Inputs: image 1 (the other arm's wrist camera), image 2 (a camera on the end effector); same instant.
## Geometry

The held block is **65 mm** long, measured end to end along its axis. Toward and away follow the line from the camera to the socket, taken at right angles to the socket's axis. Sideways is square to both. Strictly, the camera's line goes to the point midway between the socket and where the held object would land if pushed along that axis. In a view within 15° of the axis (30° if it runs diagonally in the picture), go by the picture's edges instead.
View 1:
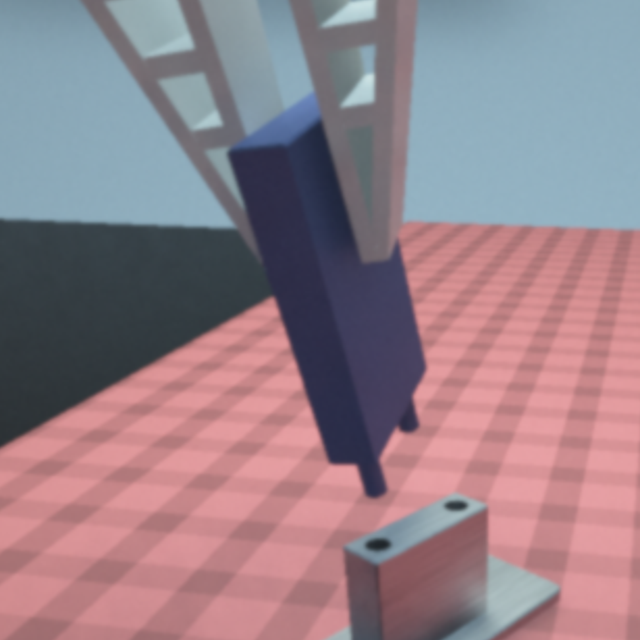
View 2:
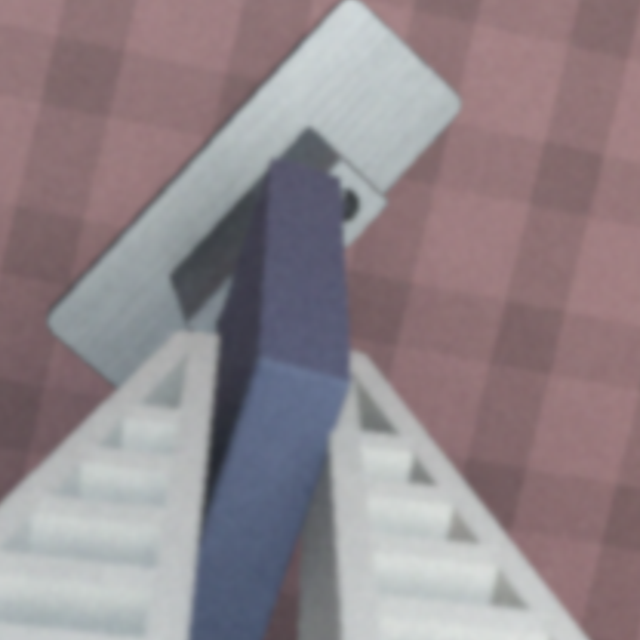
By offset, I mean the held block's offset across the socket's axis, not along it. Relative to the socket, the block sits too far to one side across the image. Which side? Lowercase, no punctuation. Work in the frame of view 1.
left
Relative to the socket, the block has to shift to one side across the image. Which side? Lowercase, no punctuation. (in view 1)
right
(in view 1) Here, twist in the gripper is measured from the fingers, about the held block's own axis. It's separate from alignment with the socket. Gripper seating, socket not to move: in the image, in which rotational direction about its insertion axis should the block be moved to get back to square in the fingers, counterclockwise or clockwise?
Counterclockwise
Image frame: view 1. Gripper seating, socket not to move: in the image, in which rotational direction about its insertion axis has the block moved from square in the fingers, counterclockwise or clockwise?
Clockwise
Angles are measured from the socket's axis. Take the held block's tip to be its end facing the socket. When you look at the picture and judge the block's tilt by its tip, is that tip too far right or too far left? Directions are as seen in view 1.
The tip is too far right.
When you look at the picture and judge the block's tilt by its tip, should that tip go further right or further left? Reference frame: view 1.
The tip should go further left.
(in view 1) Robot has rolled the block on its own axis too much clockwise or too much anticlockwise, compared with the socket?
anticlockwise
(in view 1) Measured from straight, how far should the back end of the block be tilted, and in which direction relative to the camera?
9°, away from the camera
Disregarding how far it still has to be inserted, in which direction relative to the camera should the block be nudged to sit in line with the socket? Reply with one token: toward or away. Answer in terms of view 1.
toward
